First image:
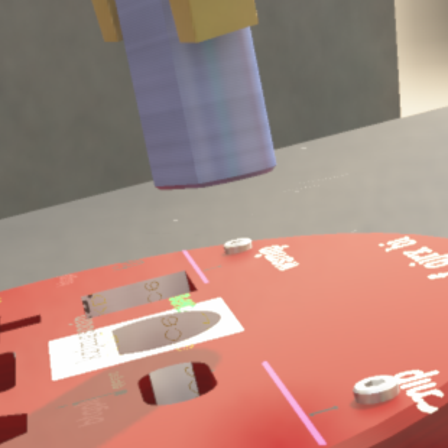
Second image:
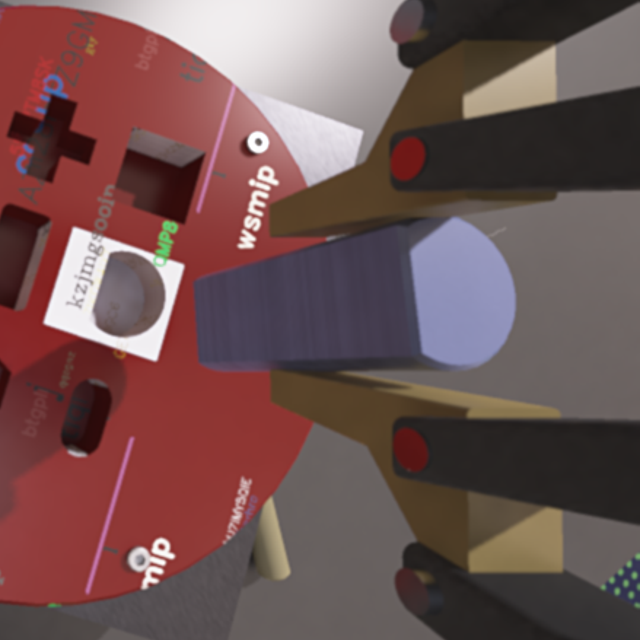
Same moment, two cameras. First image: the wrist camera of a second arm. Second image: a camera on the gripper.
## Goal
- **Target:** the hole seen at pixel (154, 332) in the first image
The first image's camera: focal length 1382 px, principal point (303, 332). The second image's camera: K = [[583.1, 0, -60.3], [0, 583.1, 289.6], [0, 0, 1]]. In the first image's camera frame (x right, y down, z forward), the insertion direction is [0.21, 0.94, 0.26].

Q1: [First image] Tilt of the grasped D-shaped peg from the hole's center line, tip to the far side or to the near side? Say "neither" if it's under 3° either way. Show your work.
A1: If it were straight, the grasped D-shaped peg would be seen about 82° from end-on
It's seen about 87° from end-on
Its rear end leans 87 - 82 = 5° to the far side, so its tip points to the near side
So: Near side
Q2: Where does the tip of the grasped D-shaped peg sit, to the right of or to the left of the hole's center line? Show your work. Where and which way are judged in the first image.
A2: Tip at (211, 182), hole at (154, 332)
Gap along the axis ≈ 20.1 mm
Pushed straight in, it lands at (242, 314)
Its miss has a component of 89.6 px right
Scale that way ≈ 6.77 px/mm
Offset = 89.6 / 6.77 = 13.2 mm
So: Right
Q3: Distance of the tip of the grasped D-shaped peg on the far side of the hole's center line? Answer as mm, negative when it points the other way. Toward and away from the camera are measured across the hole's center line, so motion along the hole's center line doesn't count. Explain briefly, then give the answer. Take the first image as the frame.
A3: The first image: tip at (211, 182), hole at (154, 332)
The second image: tip at (219, 322), hole at (123, 294)
Let g be the gap along the axis, d the offset away from the first image's camera, and s the offset to the right in the first image
s ≈ 13.2 mm
In the first image it looks 18.9 mm out along the axis: 0.97 g + 0.24 d - 0.01 s = 18.9
In the second image it looks 8.8 mm across the axis (down is positive): -0.84 d + 0.54 s = 8.8
Solving: g = 20.1 mm, d = -2.0 mm
So: -2.0
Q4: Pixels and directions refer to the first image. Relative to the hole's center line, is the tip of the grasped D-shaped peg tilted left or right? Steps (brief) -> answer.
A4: Tip at (211, 182)
10 mm back along its center line: (197, 113)
If it were straight, that would be at (195, 114)
The difference has a component of 2.2 px right
At about 7.03 px/mm, that's 2.2 / 7.03 = 0.3 mm
Its rear end leans asin(0.3 / 10) = 2° that way, so its tip points left
So: Left
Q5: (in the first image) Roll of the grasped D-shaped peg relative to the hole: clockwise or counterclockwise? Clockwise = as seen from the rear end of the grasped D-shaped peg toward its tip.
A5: Counterclockwise
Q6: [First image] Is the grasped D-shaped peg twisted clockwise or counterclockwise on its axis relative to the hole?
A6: Counterclockwise
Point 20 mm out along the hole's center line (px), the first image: (121, 201)
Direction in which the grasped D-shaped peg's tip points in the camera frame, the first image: [0.19, 0.97, 0.18]
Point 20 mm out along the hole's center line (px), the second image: (162, 287)
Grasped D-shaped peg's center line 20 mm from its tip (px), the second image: (293, 311)
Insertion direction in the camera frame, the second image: [-0.07, 0.07, 0.99]
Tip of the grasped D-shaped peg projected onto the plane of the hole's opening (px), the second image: (172, 323)
